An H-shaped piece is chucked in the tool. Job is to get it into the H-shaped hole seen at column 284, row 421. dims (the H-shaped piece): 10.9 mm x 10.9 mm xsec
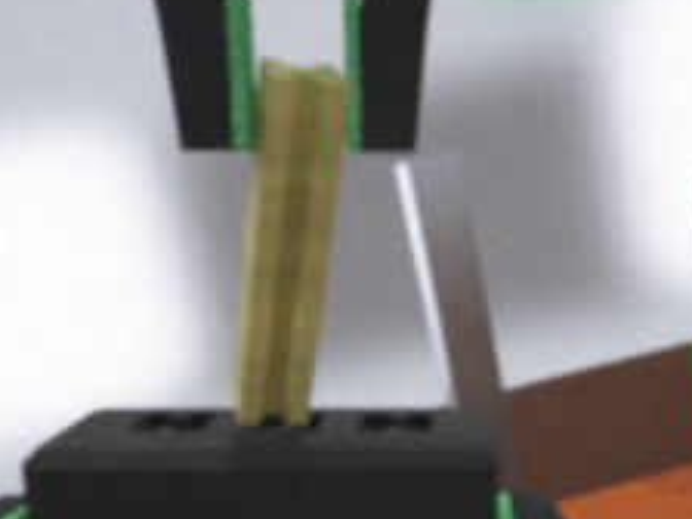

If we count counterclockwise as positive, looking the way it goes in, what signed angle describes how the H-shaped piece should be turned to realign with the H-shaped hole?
-19°

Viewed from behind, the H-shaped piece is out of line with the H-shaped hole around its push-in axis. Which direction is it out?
Counterclockwise

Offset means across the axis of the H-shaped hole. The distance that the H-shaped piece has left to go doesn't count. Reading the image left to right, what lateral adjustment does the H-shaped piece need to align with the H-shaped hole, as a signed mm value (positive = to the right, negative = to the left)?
+2.6 mm

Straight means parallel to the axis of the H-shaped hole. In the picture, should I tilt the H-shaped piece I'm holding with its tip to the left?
No

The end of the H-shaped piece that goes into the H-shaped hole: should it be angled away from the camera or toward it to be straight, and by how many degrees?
Toward the camera, 17°

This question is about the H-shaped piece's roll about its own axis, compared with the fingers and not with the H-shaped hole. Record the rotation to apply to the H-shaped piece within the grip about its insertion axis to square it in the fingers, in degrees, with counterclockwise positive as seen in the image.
-14°

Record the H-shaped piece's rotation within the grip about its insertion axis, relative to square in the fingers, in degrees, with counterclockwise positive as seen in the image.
+14°

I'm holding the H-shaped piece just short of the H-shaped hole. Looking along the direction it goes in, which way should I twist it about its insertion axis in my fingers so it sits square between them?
Clockwise

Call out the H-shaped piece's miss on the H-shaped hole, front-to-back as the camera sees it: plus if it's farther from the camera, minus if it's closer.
-8.8 mm

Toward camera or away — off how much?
8.8 mm toward the camera.
